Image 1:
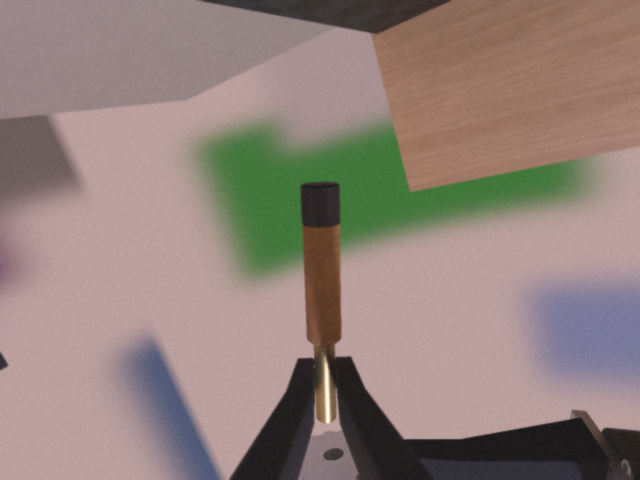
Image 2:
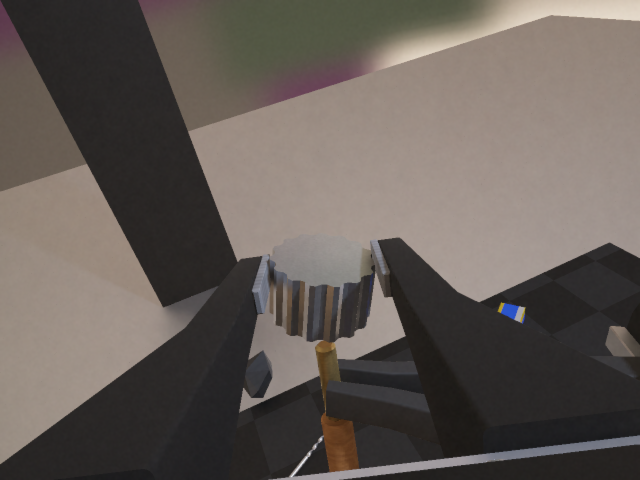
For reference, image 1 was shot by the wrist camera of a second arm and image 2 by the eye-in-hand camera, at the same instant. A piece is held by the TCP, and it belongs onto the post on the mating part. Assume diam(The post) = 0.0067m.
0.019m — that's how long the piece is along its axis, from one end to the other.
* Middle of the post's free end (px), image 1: (326, 418)
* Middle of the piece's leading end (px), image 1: (333, 454)
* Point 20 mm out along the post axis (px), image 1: (327, 468)
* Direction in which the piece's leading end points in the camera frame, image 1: [-0.16, -0.99, -0.02]
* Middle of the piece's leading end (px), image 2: (319, 309)
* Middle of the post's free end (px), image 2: (324, 343)
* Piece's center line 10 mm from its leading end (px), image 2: (321, 282)
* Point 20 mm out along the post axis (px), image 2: (316, 287)
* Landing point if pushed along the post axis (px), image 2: (325, 347)
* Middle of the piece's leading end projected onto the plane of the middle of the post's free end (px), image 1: (332, 419)

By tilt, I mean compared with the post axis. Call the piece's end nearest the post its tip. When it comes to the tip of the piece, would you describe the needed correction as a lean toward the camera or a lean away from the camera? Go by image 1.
Toward

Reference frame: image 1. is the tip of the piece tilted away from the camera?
yes

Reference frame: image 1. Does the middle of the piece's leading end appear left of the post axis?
No

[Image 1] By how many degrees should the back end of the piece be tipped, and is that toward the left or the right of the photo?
8°, toward the left.

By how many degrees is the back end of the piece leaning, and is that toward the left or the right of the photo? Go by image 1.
8°, toward the right.

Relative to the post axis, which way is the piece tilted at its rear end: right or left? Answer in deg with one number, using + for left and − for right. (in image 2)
-11
